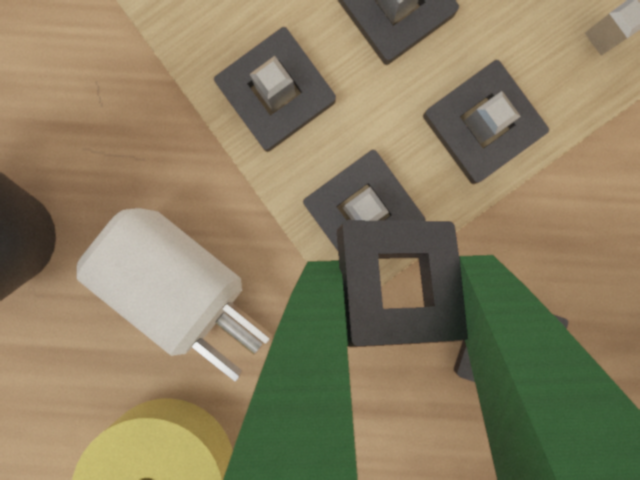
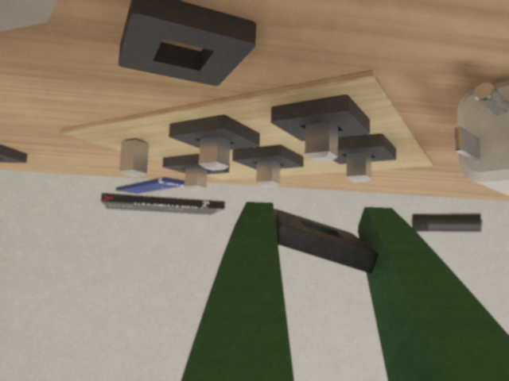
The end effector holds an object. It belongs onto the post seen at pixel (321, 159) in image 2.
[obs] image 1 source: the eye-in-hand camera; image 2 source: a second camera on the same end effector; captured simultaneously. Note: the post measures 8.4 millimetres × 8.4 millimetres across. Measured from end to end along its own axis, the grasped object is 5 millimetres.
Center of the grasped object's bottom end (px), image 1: [397, 284]
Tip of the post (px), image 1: [367, 208]
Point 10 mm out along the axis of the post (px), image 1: [370, 205]
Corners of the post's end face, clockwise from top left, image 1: [352, 206], [369, 193], [382, 210], [364, 223]
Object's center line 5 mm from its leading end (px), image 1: [405, 280]
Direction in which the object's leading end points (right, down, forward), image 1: [-0.24, 0.26, 0.94]
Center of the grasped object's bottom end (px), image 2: [321, 228]
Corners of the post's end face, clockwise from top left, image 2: [310, 158], [326, 156], [332, 160], [316, 161]
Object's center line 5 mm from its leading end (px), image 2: [315, 245]
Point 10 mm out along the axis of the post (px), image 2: [320, 188]
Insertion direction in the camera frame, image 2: [0.04, -0.99, 0.15]
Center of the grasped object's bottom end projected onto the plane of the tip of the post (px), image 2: [322, 144]
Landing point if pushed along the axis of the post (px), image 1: [384, 276]
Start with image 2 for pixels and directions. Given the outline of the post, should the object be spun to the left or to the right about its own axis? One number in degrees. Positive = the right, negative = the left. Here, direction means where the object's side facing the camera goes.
-34
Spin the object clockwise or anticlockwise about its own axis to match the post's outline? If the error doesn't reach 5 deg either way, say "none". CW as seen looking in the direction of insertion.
Anticlockwise
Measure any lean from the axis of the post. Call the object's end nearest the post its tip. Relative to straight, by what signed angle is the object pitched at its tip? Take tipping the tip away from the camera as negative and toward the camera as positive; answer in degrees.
+11°
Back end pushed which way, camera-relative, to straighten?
Toward the camera.
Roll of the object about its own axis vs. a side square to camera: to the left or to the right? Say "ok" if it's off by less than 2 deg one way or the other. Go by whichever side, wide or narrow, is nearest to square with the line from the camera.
Right
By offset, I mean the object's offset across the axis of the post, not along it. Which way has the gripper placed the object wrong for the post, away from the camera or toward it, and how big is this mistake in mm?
Toward the camera, 18.9 mm.
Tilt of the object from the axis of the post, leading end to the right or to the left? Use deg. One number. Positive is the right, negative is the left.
18
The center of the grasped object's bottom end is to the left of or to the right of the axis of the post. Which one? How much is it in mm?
Right, 0.2 mm
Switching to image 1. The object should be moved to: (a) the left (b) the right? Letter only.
a
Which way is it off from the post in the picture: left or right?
Right
